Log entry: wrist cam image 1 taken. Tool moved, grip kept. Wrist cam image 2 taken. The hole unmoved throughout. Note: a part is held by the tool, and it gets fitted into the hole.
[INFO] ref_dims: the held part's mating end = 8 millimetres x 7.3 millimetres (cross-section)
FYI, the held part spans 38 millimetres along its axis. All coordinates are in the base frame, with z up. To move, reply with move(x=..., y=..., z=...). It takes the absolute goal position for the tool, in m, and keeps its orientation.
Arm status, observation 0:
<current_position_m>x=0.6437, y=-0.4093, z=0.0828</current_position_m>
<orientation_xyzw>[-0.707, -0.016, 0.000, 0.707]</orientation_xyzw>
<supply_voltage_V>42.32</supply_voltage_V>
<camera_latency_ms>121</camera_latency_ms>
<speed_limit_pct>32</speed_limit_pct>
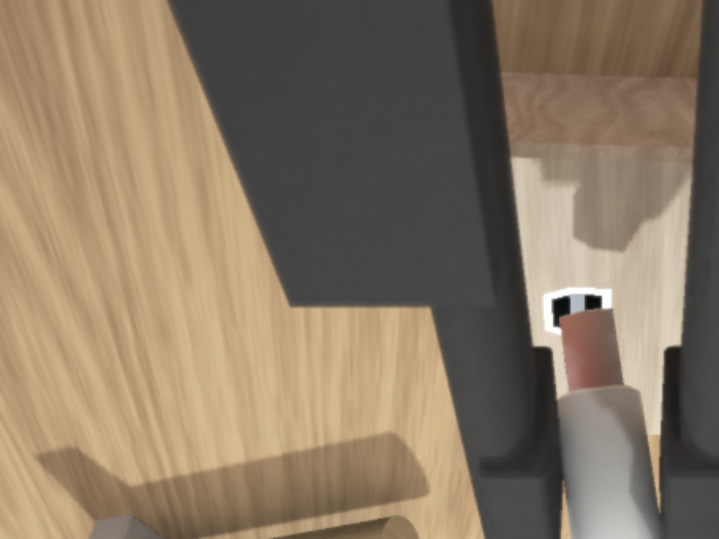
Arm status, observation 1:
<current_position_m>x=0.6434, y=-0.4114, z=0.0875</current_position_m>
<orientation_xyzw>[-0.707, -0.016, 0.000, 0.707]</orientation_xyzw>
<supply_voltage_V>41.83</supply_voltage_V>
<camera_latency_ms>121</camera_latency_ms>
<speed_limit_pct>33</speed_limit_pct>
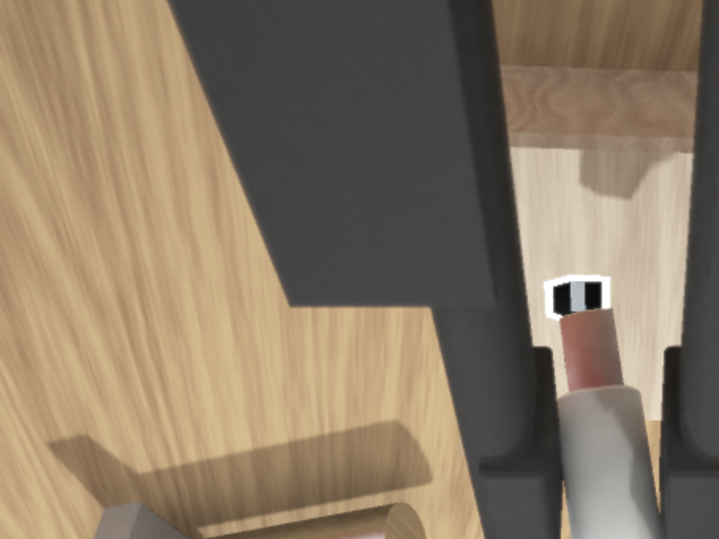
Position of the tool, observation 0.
x=0.6437, y=-0.4093, z=0.0828
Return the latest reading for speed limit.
33%
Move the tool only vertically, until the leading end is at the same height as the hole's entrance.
move(x=0.6434, y=-0.4114, z=0.0735)
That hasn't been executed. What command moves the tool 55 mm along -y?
move(x=0.6434, y=-0.4664, z=0.0875)
